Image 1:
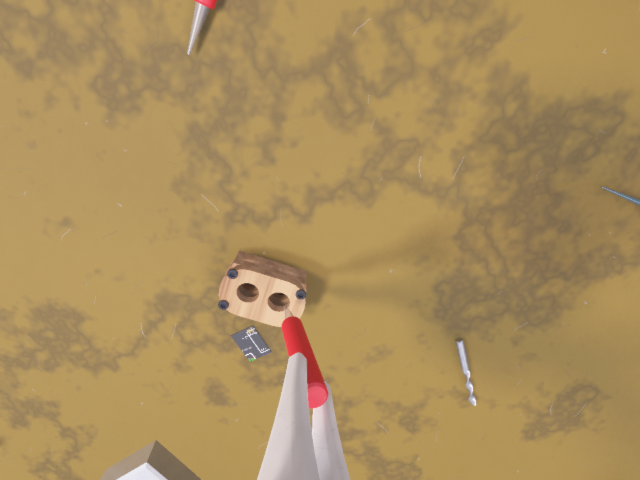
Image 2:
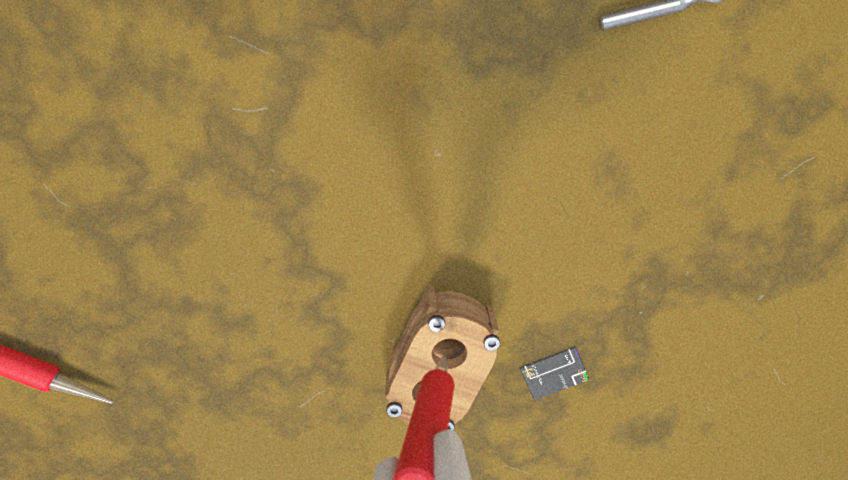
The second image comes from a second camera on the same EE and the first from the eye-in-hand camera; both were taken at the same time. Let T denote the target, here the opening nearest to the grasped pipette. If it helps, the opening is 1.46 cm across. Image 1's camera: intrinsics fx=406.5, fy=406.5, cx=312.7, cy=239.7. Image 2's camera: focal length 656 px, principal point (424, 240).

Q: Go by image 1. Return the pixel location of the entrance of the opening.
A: (278, 302)
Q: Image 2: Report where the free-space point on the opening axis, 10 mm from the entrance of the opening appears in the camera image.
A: (451, 368)
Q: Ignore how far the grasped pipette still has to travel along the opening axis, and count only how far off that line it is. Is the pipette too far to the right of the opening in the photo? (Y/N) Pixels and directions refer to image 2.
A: N
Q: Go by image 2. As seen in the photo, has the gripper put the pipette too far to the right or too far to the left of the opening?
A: It has put it too far to the left.
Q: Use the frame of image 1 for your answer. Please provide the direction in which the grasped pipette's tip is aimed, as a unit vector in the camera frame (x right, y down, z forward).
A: [-0.19, -0.23, 0.95]
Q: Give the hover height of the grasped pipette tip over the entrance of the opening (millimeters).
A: 10.8 mm
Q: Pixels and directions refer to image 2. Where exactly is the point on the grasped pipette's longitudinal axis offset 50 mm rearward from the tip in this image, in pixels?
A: (431, 414)
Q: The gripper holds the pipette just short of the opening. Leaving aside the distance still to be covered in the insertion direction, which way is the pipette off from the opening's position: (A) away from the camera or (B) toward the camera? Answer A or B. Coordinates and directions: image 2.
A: B
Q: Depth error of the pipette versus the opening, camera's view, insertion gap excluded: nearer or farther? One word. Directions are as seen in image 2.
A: nearer
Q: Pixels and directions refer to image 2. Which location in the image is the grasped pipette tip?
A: (444, 356)
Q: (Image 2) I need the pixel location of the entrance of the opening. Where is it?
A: (449, 353)
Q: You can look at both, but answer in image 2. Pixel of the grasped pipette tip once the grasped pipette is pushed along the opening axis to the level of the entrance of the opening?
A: (442, 341)
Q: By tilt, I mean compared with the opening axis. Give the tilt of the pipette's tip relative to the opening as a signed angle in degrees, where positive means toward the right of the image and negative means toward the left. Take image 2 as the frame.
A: +7°
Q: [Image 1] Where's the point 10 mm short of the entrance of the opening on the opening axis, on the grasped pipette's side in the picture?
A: (277, 310)
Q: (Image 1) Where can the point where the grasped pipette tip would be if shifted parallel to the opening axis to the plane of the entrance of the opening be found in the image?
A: (287, 297)
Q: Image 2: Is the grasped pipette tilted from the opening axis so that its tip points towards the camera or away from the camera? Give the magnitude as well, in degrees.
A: away, 14°
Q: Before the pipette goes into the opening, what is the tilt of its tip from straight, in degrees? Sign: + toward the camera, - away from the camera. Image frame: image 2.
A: -14°
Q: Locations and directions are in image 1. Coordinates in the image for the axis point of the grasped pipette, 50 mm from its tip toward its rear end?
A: (298, 345)
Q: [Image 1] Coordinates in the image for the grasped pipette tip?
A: (285, 306)
